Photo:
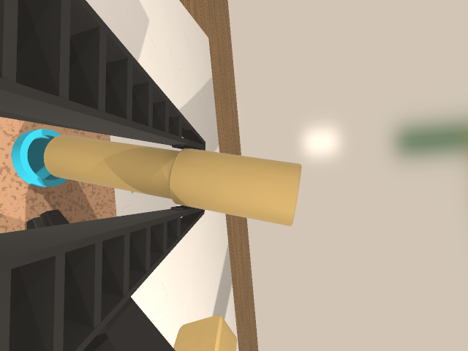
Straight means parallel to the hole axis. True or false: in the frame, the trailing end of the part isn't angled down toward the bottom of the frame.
False
